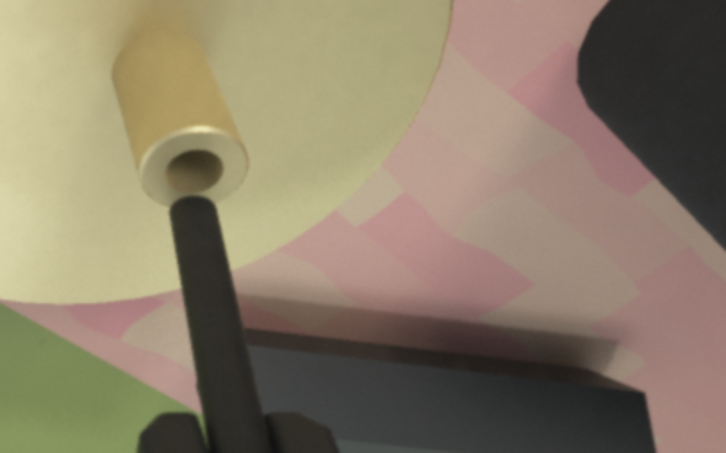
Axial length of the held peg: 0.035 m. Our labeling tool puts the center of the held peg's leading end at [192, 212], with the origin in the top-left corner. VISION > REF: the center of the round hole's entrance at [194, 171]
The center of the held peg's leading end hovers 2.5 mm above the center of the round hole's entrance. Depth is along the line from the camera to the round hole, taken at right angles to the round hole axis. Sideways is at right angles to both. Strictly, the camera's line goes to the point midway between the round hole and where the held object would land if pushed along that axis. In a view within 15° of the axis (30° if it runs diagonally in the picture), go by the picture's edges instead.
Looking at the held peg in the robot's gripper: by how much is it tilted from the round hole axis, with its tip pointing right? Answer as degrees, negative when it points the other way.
5
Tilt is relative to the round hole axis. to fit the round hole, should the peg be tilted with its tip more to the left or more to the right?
left
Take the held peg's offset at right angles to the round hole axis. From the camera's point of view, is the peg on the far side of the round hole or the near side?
The far side
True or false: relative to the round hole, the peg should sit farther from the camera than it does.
False
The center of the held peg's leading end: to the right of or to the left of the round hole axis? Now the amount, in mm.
1.7 mm left
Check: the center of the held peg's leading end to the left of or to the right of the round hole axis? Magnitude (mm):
1.7 mm left
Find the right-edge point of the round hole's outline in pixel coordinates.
[222, 163]
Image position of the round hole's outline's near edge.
[187, 150]
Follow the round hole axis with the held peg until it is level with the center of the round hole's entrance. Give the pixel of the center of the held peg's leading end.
[188, 197]
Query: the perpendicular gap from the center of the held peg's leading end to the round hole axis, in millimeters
4.3
